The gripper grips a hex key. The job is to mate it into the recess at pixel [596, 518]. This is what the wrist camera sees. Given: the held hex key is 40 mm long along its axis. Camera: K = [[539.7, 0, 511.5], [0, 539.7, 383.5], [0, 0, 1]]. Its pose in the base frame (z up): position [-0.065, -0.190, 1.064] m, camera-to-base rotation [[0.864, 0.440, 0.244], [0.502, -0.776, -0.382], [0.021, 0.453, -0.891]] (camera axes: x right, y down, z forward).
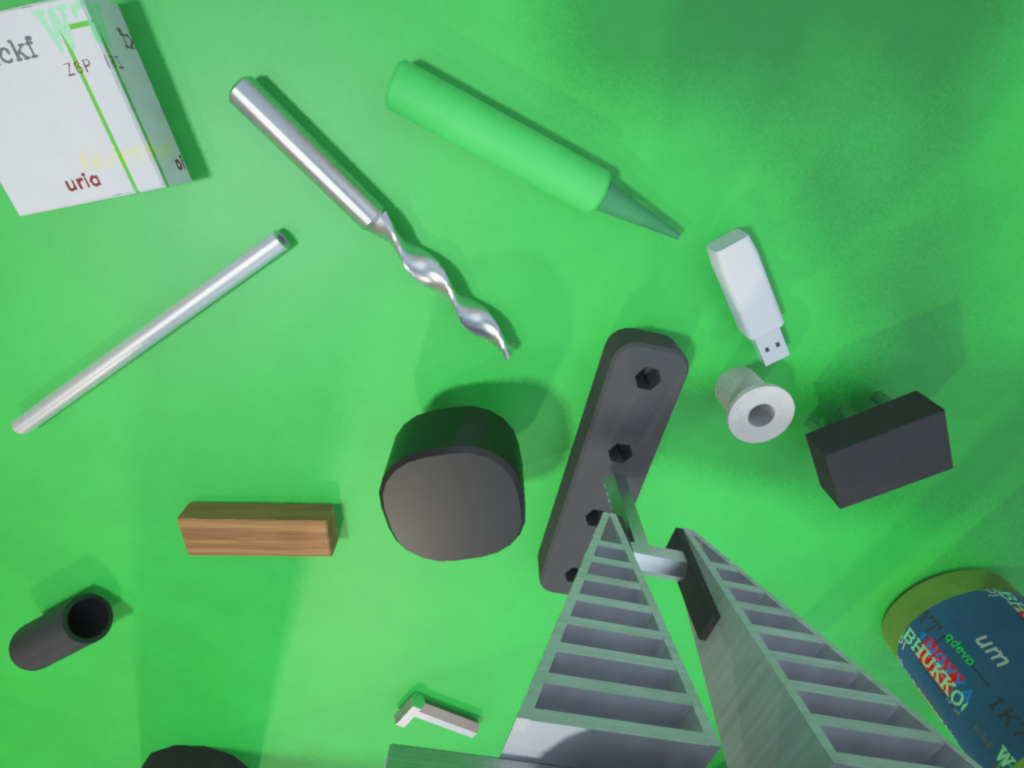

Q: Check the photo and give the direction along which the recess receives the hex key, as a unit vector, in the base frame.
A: [0.00, 0.00, -1.00]
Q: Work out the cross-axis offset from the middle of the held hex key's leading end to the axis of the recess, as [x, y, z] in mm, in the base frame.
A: [8.0, -20.8, 0.0]
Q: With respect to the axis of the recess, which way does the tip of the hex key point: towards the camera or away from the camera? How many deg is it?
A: 0 degrees
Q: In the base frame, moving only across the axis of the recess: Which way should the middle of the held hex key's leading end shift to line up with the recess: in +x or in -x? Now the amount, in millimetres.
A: 8.0 mm +x
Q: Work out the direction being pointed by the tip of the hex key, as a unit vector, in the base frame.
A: [0.00, 0.00, -1.00]
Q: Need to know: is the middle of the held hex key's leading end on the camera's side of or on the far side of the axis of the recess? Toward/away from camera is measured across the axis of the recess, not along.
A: camera's side
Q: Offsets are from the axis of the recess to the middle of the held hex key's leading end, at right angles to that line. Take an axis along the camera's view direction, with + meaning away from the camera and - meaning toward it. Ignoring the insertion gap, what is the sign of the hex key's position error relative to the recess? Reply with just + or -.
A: -
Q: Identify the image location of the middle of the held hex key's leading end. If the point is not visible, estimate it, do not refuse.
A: (614, 480)
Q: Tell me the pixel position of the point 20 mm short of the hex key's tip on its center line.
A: (627, 521)
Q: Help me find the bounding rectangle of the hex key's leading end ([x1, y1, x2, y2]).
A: [604, 472, 624, 489]
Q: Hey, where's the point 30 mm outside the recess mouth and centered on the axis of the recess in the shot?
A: (611, 582)
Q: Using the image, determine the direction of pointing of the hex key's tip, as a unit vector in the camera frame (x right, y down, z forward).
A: [-0.02, -0.45, 0.89]
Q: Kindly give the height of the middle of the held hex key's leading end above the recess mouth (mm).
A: 6.9
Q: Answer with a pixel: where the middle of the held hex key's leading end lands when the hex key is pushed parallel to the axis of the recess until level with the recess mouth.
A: (611, 468)
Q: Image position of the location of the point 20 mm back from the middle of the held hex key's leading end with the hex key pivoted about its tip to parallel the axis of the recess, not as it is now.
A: (627, 521)
